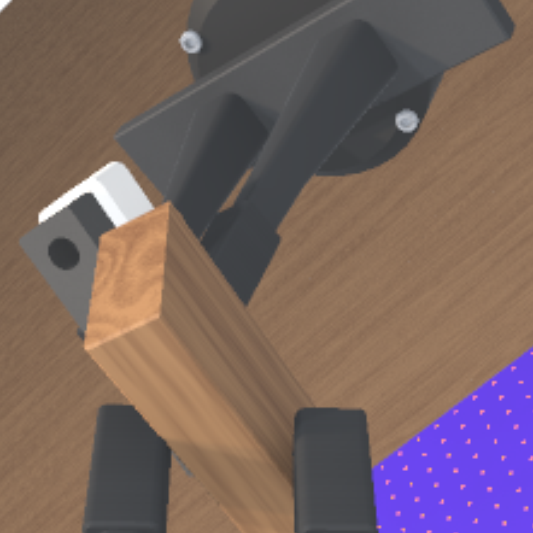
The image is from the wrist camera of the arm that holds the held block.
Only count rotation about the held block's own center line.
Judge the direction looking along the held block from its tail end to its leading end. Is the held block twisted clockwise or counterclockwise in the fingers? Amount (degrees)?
Counterclockwise, 30.8°
